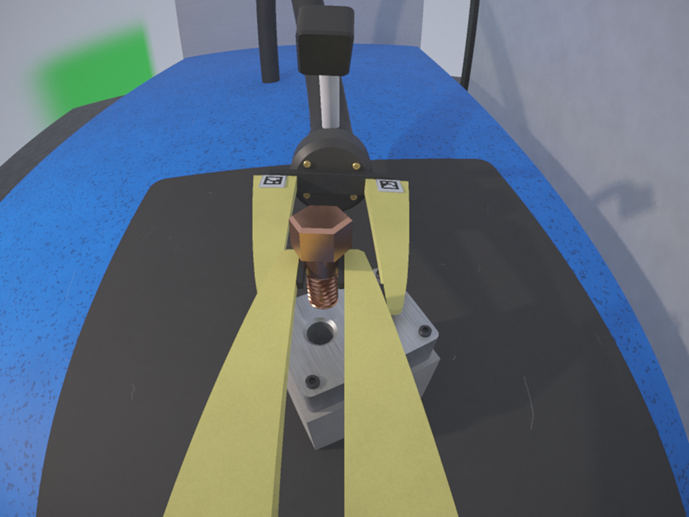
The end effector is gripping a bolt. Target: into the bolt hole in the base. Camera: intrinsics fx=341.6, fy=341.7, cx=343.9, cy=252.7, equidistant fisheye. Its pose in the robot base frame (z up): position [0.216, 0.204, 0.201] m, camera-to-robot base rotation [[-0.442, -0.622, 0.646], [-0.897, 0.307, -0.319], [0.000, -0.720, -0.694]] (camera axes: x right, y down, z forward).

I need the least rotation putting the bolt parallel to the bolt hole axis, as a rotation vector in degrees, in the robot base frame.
[-5, -9, 0]

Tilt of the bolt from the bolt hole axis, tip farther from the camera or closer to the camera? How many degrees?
Closer, 10°

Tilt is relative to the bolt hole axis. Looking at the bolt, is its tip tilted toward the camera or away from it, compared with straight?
toward

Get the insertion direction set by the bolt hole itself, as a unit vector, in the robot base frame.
[0.00, 0.00, -1.00]

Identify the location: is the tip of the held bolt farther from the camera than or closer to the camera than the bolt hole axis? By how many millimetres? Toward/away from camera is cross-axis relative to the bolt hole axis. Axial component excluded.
Farther, 0.3 mm

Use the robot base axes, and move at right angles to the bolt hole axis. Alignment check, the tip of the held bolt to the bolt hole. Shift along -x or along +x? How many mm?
+x, 0.6 mm

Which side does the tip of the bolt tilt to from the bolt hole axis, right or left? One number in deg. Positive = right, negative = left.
-1
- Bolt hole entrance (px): [320, 331]
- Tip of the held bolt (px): [323, 300]
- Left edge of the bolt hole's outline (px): [306, 332]
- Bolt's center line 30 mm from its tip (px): [320, 233]
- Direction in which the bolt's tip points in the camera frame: [0.00, 0.83, 0.55]
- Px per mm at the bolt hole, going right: 2.3
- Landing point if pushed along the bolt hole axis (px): [325, 330]
